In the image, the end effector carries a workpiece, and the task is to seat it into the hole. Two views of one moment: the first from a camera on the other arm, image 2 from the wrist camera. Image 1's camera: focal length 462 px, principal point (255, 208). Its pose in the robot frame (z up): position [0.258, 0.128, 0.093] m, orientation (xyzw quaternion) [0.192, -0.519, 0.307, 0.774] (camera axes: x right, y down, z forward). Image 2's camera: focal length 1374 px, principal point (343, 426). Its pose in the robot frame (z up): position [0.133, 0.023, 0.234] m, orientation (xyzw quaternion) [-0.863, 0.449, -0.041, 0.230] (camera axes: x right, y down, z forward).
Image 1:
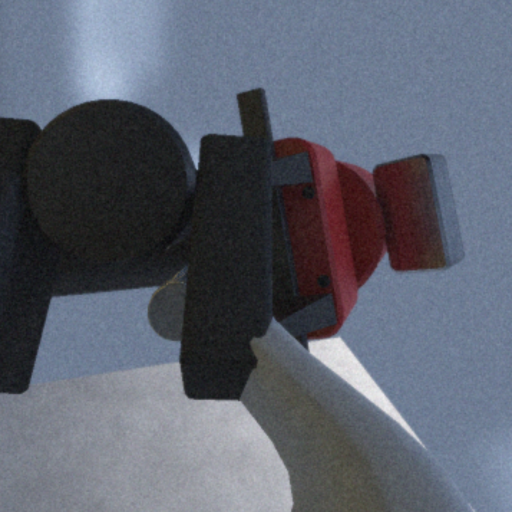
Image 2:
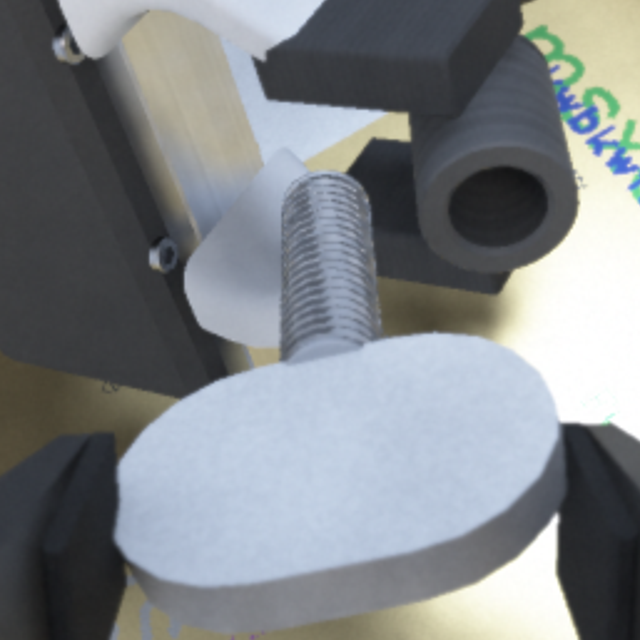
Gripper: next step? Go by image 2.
Swing the workpiece's back end 5 deg away from the camera, pivoting on its tip. Shift the workpiece 19 mm right and 3 mm away from the camera. Then guide it straight in.
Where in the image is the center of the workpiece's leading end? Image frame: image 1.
(176, 312)
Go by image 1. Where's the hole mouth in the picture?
(146, 195)
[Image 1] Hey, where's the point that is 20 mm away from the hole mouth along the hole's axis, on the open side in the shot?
(161, 200)
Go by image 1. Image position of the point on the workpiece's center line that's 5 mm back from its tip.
(181, 306)
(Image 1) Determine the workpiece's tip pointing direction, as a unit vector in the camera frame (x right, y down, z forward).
[-0.01, 0.00, -1.00]
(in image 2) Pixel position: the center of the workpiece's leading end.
(325, 207)
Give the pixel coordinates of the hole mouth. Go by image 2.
(498, 211)
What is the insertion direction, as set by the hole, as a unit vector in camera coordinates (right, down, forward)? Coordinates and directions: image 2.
[-0.02, -0.71, 0.70]
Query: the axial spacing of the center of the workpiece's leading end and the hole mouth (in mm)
1
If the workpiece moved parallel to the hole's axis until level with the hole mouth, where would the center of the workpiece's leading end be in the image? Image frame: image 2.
(325, 204)
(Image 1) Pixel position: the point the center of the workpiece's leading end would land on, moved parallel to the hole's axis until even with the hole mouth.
(176, 313)
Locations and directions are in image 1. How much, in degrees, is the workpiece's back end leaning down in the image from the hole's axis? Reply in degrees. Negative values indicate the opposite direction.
-2
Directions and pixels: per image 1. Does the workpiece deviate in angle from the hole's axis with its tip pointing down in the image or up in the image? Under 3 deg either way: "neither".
neither
